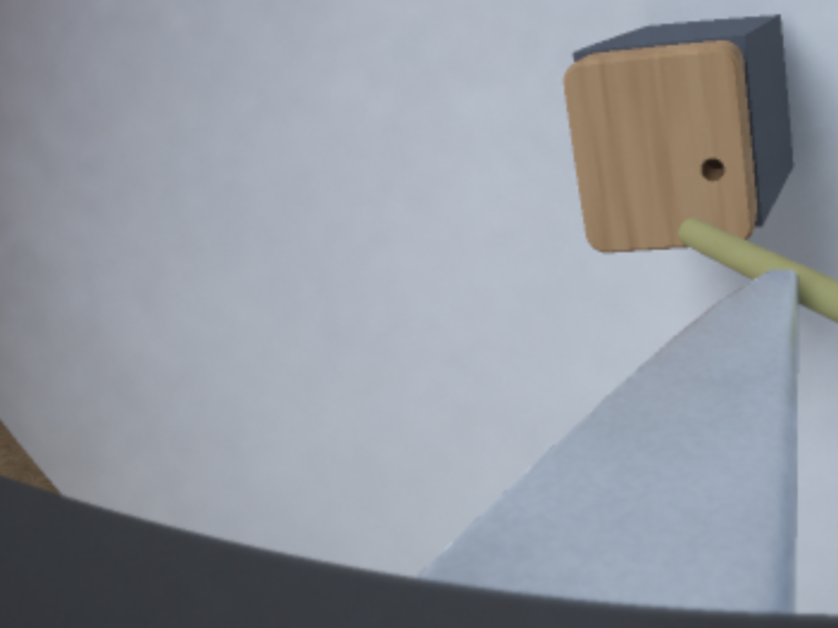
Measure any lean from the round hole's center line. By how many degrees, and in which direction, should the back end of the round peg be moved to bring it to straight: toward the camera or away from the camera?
17.3°, away from the camera

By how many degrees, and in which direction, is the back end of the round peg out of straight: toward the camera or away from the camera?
17.3°, toward the camera

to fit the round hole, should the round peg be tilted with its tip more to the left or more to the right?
right

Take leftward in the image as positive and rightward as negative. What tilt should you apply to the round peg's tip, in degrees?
-28.1°
